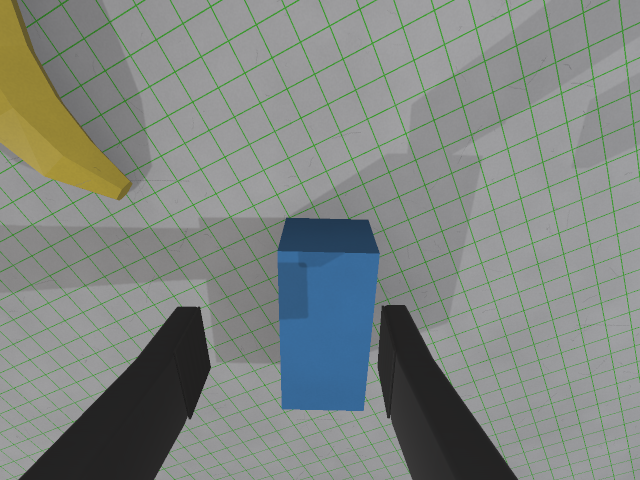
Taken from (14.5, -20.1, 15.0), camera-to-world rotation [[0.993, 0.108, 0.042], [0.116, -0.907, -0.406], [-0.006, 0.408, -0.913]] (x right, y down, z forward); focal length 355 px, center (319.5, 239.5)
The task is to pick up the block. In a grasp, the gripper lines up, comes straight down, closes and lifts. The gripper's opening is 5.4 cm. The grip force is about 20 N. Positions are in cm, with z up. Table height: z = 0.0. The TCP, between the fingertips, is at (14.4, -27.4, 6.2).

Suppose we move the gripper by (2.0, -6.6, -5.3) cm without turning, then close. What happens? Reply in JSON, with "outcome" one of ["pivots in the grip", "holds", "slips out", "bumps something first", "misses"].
{"outcome": "holds"}

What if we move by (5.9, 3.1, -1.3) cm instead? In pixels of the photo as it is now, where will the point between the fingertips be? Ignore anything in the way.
(490, 250)
